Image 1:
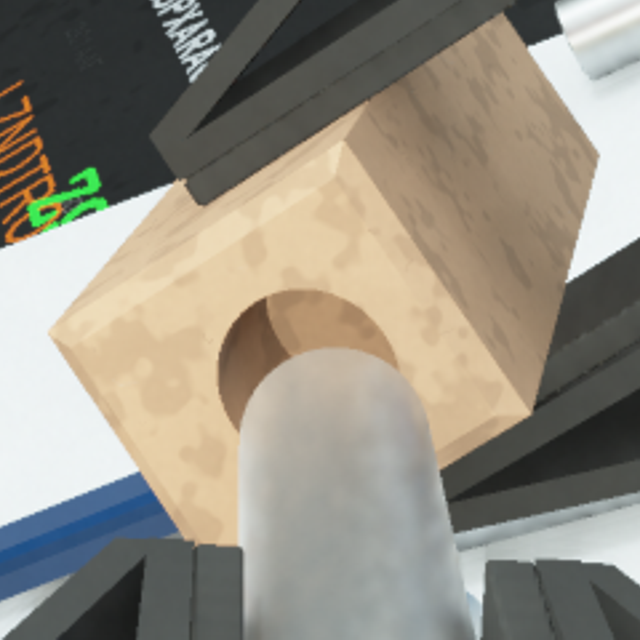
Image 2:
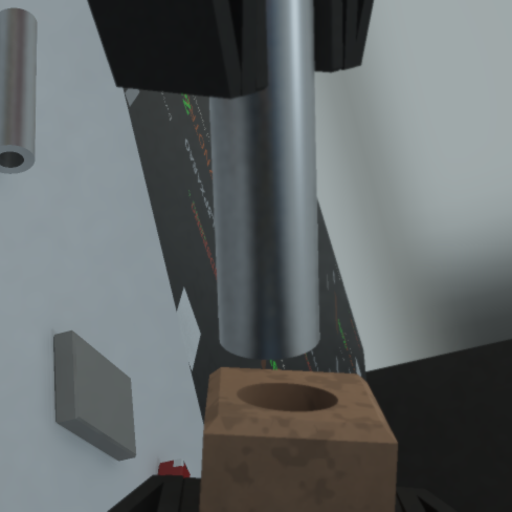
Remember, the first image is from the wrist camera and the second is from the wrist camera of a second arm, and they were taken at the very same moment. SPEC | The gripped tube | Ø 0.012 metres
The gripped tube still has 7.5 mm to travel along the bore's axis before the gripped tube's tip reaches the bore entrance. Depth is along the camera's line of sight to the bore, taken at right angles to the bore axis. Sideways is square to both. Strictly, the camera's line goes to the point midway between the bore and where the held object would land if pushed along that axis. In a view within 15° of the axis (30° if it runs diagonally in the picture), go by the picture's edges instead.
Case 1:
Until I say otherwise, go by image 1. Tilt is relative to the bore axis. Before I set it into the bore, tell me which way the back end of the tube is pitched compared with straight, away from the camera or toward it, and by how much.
Toward the camera by 7.9°

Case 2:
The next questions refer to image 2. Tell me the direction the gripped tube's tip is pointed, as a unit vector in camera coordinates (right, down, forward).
[0.04, 0.98, 0.21]

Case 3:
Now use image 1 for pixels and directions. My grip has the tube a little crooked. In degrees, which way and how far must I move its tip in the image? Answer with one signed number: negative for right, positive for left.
-9.9°

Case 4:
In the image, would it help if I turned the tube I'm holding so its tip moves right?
Yes

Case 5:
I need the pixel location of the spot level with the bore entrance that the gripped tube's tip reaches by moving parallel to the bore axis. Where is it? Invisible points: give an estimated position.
[355, 397]

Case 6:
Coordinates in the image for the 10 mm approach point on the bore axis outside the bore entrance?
[277, 439]

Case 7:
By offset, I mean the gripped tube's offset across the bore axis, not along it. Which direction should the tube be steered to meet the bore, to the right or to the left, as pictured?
It should be steered to the left.

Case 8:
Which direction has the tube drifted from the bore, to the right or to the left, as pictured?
It has drifted to the right.

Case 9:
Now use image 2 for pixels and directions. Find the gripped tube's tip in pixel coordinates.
[269, 337]

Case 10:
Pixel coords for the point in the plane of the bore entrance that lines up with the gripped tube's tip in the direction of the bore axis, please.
[266, 400]

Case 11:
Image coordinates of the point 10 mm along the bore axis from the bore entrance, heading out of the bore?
[291, 314]

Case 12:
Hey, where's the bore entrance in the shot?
[287, 396]

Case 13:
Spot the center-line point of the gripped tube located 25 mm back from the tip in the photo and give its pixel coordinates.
[263, 133]

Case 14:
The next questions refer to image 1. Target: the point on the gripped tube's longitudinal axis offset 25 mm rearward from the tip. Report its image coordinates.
[352, 607]

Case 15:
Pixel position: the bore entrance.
[308, 380]

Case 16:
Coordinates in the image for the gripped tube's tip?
[334, 442]

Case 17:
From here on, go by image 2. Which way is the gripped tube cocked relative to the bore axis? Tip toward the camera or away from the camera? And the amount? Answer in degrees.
away, 12.0°

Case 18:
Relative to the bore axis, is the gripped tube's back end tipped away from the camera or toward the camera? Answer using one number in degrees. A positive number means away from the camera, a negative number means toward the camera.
-12.0

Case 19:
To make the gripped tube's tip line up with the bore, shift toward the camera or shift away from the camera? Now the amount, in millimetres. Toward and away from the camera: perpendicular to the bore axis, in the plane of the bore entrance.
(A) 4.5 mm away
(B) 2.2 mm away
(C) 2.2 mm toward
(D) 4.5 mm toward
B

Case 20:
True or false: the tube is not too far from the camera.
True

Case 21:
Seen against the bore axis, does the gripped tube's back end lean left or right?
left

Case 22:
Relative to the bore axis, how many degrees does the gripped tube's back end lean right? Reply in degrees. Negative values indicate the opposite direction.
-4.1
